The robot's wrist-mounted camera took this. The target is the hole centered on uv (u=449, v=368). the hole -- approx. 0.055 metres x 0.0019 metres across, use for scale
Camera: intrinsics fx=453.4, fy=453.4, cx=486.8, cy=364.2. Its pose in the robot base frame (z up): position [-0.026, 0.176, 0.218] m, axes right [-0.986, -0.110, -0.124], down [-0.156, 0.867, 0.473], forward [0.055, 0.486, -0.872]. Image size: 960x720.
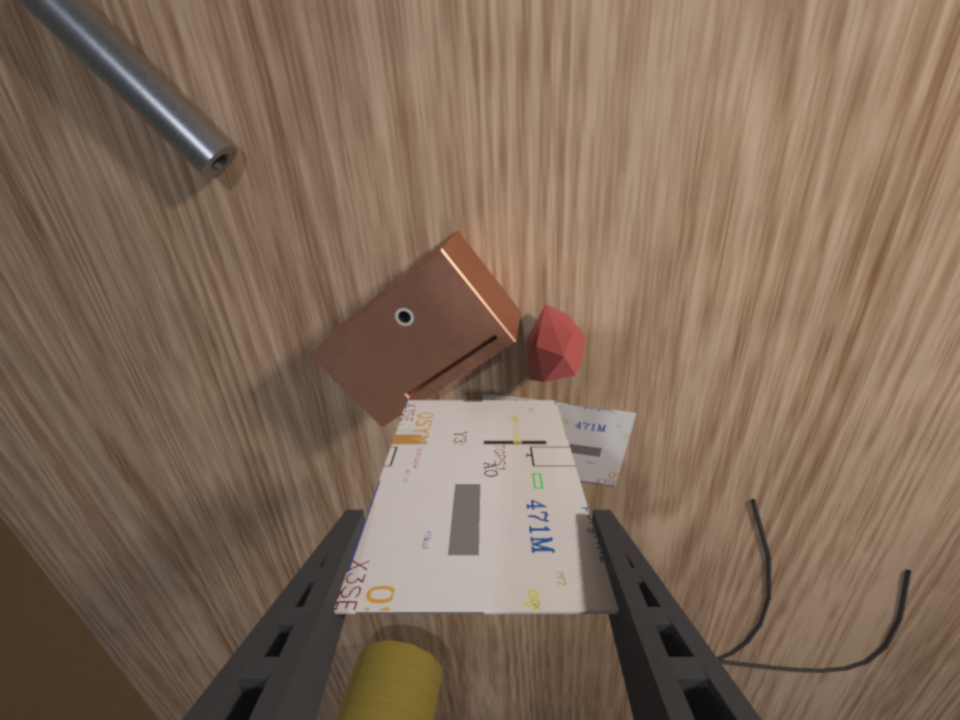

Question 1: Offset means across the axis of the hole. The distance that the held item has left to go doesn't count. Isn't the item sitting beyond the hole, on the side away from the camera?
No
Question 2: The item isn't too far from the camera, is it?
No, it isn't.
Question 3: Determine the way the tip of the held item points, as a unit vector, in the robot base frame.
[0.11, 0.11, -0.99]
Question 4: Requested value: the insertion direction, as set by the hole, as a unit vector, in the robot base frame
[0.00, 0.00, -1.00]
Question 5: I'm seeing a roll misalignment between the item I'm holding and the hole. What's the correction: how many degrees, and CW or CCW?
38° CCW
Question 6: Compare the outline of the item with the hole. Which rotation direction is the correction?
Counterclockwise
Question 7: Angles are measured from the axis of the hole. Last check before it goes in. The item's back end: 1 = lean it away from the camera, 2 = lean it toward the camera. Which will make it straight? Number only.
1
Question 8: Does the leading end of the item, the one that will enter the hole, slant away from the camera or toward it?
away
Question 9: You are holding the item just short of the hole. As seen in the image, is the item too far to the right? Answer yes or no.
Yes
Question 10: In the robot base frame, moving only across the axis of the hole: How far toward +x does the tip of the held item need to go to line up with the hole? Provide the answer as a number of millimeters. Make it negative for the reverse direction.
19.7
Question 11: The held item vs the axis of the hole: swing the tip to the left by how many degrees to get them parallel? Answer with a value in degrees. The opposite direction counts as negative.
-5
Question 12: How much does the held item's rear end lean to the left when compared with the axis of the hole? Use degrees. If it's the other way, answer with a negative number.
-5
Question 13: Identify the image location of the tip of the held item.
x=481, y=401
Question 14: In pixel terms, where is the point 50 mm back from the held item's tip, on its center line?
x=479, y=490
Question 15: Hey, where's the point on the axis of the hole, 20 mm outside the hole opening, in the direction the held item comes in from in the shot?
x=440, y=390
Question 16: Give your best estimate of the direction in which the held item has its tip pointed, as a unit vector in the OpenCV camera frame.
[0.00, -0.39, 0.92]
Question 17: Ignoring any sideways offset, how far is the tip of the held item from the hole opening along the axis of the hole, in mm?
44.3 mm
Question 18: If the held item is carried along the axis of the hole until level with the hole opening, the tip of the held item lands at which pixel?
x=494, y=347
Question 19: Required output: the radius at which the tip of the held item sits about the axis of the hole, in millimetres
24.3 mm
